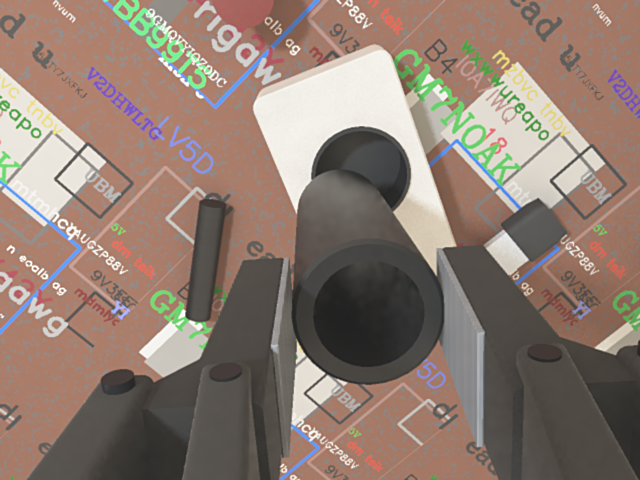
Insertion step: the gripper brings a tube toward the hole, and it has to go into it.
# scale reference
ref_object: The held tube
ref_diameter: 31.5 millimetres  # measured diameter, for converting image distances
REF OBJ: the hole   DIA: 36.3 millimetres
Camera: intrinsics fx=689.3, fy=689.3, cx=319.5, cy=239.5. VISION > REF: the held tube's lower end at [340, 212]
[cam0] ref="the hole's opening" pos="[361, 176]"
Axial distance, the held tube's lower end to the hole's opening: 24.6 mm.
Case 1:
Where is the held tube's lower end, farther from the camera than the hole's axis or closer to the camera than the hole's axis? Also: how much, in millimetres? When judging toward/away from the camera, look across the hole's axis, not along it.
farther, 4.9 mm
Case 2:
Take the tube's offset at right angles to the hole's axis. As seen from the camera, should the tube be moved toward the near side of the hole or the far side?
near
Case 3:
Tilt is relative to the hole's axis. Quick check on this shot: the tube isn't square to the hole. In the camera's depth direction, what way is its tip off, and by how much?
Away from the camera, 7°
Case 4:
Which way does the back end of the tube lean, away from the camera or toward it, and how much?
Toward the camera, 7 degrees.
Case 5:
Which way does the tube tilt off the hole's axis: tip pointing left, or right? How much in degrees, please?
left, 2 degrees
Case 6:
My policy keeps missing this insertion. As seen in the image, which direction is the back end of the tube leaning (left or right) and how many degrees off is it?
Right, 2 degrees
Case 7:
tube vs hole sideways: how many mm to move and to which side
10.3 mm, right
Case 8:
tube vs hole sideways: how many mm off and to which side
10.3 mm, left
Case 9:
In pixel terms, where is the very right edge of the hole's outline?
[406, 167]
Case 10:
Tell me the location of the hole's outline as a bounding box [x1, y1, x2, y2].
[315, 130, 407, 220]
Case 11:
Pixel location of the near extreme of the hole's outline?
[352, 131]
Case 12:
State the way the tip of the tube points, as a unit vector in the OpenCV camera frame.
[-0.02, -0.22, 0.97]
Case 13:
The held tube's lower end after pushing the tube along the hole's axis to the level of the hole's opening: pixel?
[337, 193]
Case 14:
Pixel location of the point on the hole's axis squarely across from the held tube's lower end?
[365, 194]
